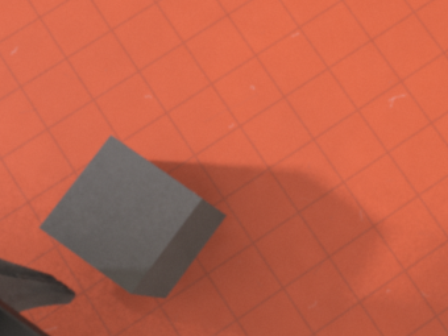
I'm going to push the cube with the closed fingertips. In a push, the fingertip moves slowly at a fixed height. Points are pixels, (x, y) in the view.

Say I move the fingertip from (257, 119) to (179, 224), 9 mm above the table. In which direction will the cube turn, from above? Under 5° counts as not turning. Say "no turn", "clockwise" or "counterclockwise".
clockwise
